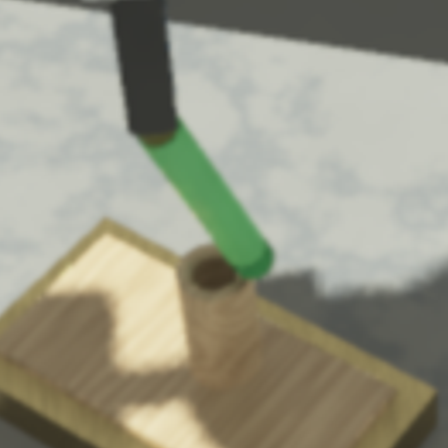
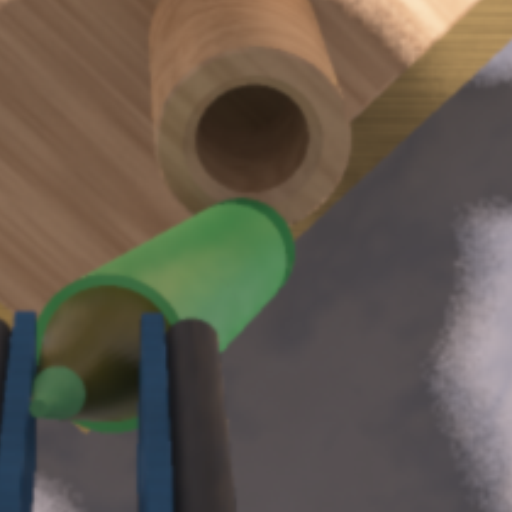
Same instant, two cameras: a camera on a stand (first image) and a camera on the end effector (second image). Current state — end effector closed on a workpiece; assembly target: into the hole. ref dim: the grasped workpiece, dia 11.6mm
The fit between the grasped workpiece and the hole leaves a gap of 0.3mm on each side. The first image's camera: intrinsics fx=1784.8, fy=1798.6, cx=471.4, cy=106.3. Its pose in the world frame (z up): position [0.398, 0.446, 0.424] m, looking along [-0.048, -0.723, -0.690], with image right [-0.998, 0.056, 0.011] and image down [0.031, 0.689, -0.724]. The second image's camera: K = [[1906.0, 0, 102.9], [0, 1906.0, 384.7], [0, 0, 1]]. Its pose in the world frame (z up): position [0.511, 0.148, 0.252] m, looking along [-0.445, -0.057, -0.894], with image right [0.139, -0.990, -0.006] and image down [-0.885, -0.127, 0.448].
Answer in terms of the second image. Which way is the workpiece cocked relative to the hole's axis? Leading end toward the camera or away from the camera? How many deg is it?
away, 18 deg
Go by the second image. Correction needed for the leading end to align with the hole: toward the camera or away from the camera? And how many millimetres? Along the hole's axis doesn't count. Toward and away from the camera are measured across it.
toward, 11.2 mm
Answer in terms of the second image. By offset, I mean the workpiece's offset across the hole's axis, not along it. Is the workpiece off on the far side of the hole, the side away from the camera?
Yes
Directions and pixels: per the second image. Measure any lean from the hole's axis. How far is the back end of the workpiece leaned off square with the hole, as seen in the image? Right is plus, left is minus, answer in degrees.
-8°
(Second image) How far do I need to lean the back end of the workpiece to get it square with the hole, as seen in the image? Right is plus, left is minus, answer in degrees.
8°
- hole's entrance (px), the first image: (213, 270)
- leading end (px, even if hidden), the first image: (256, 262)
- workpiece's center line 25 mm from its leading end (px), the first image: (224, 219)
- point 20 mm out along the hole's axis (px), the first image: (206, 219)
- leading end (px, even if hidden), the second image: (242, 250)
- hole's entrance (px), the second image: (252, 143)
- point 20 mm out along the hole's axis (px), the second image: (266, 212)
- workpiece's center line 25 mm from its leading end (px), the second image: (207, 277)
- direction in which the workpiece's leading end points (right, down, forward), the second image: [0.20, -0.17, 0.96]
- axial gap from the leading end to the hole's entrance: 1.8 mm
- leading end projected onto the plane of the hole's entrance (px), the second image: (241, 244)
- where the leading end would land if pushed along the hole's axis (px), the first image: (256, 266)
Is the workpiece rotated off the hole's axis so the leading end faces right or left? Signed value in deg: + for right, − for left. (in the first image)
16
